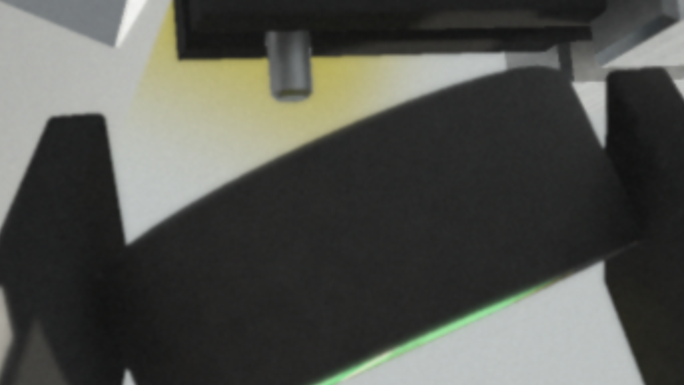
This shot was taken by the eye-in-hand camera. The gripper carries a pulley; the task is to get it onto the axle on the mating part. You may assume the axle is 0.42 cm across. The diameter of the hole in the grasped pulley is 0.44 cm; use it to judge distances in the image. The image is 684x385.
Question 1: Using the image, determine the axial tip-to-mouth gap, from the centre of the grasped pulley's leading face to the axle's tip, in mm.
8.2 mm
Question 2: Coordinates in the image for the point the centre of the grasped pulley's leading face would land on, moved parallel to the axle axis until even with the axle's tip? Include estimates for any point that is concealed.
(323, 97)
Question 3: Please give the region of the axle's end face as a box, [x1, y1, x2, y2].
[276, 95, 308, 103]
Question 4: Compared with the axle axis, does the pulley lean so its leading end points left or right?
left
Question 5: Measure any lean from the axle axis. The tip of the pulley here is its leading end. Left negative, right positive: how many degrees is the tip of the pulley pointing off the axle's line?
-20°
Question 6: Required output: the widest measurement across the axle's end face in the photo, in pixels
32 px
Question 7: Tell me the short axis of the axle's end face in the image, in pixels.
7 px
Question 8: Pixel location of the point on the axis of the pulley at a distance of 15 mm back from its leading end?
(396, 327)
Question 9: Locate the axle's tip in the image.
(292, 99)
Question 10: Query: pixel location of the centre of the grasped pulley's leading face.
(329, 182)
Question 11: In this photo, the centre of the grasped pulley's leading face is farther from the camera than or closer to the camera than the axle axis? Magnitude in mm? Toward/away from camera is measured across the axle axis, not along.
farther, 0.3 mm
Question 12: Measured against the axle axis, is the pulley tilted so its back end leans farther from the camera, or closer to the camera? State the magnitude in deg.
0°
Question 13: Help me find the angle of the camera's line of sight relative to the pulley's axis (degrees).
81°
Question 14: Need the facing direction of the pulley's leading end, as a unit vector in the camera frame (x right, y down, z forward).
[-0.41, -0.90, 0.16]
